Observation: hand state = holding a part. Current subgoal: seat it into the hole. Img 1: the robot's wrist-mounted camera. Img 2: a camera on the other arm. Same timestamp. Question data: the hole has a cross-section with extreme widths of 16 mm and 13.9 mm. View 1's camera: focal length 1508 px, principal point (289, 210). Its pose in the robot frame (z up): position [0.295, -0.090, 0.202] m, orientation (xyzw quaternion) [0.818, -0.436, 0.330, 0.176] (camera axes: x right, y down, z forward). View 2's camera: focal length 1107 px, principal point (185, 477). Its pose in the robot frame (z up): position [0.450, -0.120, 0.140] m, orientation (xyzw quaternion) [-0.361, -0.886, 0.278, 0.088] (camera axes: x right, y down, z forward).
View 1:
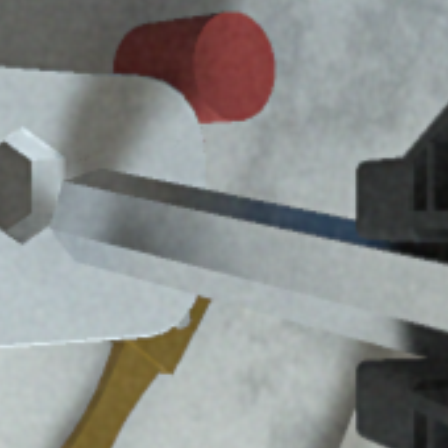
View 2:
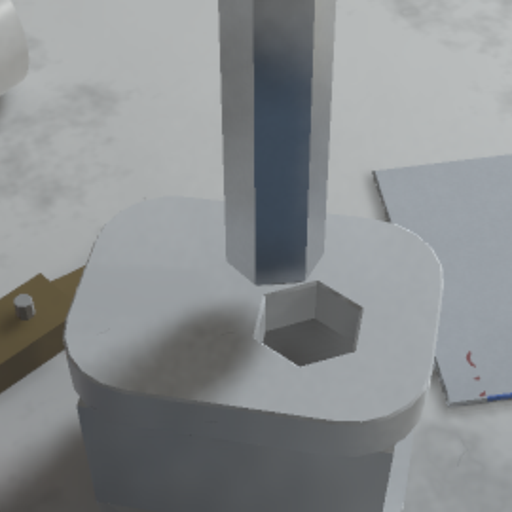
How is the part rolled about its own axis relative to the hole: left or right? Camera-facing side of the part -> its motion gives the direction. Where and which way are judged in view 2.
left

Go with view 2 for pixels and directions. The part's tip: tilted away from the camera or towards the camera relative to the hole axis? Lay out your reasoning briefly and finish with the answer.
Tip at (275, 262)
30 mm back along its center line: (276, 60)
If it were straight, that would be at (280, 81)
The difference has a component of 23.5 px away from the camera
At about 5.21 px/mm, that's 23.5 / 5.21 = 4.5 mm
Its rear end leans asin(4.5 / 30) = 9° that way, so its tip points towards the camera
Final answer: towards

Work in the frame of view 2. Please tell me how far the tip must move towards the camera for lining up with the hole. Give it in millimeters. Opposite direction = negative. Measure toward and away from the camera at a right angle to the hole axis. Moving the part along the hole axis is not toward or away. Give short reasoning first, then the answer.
View 2: tip at (275, 262), hole at (308, 322)
View 1: tip at (84, 213), hole at (22, 185)
Let g be the gap along the axis, d the offset away from view 2's camera, and s the offset to the right in view 2
s ≈ -5.2 mm
In view 2 it looks 8.2 mm out along the axis: 0.67 g + 0.74 d + 0.02 s = 8.2
In view 1 it looks 4.2 mm across the axis (down is positive): 0.99 d + 0.1 s = 4.2
Solving: g = 7.1 mm, d = 4.8 mm
Final answer: 4.8

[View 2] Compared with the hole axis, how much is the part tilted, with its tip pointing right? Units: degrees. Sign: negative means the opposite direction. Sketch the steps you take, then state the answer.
Tip at (275, 262)
30 mm back along its center line: (276, 60)
If it were straight, that would be at (280, 81)
The difference has a component of 5.1 px left
At about 8.31 px/mm, that's 5.1 / 8.31 = 0.6 mm
Its rear end leans asin(0.6 / 30) = 1° that way, so its tip points right
Final answer: 1
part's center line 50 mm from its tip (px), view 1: (341, 275)
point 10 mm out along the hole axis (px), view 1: (62, 184)
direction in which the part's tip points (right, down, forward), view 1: [-0.71, -0.15, 0.68]
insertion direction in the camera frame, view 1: [-0.69, 0.00, 0.72]
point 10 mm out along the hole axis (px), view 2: (311, 273)
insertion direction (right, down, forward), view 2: [0.05, 0.56, 0.83]
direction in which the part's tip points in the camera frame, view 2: [0.05, 0.68, 0.74]
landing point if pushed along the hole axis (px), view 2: (274, 297)
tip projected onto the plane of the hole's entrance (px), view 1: (55, 213)

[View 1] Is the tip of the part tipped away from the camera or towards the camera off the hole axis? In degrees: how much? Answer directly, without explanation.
towards, 2 degrees

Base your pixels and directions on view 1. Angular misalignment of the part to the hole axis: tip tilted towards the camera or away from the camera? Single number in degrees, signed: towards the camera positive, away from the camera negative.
2
